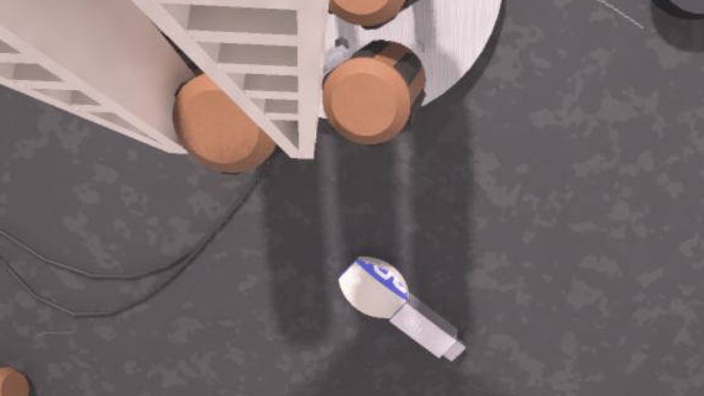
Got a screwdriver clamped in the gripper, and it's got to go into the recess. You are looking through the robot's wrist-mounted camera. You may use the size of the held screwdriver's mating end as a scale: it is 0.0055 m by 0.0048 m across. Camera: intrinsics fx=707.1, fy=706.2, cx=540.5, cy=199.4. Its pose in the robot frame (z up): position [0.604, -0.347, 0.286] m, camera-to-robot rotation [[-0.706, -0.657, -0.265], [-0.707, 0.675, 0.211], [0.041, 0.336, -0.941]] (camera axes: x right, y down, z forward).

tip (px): (340, 52)
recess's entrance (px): (341, 44)
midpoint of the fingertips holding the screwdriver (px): (246, 121)
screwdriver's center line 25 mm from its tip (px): (323, 63)
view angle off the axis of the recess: 15°
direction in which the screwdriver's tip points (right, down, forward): [-0.04, -0.34, 0.94]

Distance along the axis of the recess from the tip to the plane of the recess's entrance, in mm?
Hard to tell from nearly end-on: roughly 15 to 45 mm. A side view would settle it.
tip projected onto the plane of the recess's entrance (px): (352, 44)

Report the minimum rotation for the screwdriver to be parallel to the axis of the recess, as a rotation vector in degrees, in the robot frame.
[0, 0, 0]

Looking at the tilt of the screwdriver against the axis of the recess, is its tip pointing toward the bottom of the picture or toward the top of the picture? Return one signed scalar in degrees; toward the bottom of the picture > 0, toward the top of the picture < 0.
0

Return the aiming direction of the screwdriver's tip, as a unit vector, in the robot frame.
[0.00, 0.00, -1.00]

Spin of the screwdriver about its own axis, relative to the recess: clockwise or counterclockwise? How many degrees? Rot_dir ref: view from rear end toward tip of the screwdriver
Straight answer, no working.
clockwise, 12°

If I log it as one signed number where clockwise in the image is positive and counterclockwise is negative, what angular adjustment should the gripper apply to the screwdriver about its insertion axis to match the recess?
-12°

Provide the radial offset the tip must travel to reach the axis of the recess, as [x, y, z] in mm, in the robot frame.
[3.0, 2.8, 0.0]
